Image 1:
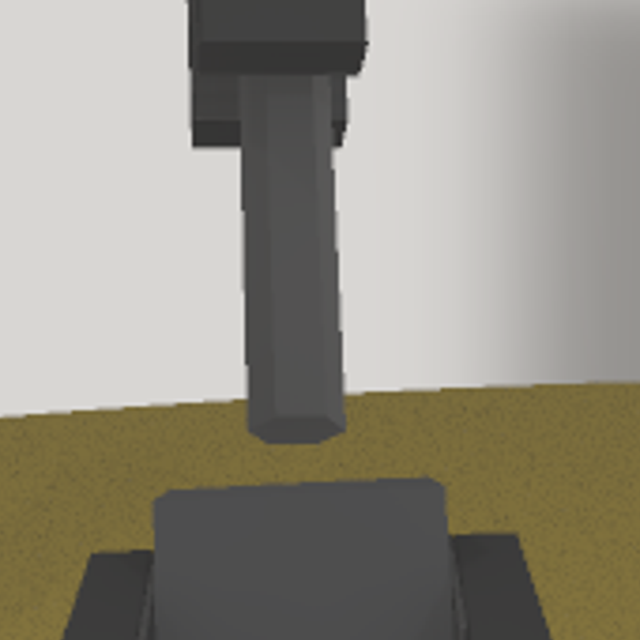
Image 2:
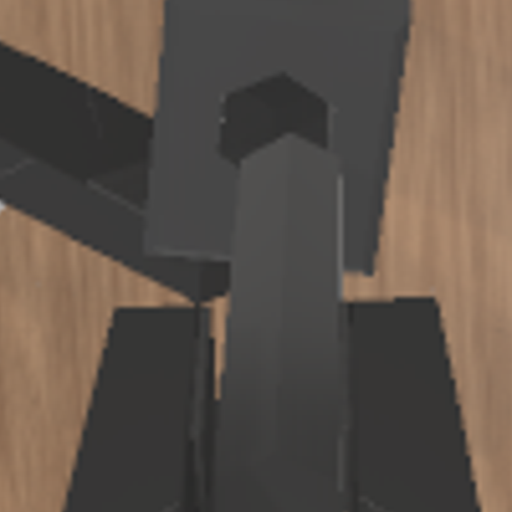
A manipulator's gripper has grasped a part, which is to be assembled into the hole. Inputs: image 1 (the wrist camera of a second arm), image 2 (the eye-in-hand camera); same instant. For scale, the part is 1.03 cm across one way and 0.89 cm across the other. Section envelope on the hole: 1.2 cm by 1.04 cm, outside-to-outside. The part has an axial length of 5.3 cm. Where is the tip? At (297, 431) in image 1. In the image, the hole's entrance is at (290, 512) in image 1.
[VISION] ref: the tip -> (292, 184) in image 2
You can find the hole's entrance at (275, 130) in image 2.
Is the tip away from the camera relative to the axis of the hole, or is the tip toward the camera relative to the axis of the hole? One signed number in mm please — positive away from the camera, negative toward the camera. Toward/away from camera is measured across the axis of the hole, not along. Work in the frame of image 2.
1.0
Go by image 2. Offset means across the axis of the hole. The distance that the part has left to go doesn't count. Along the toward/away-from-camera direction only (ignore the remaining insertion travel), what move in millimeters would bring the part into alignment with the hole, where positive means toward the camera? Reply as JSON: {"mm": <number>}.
{"mm": 1.0}
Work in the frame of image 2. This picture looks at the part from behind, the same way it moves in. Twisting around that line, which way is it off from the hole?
Counterclockwise.
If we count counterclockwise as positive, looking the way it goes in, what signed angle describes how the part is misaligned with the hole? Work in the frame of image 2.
8°
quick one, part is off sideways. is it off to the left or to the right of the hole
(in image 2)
to the right
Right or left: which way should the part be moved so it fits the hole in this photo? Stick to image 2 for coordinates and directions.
left
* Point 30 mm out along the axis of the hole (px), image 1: (281, 245)
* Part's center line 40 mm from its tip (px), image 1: (285, 101)
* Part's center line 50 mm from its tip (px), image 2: (278, 495)
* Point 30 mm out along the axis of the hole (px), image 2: (266, 282)
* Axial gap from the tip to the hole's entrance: 9.3 mm
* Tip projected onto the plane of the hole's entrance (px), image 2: (294, 141)
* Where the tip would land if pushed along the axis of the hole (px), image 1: (300, 517)
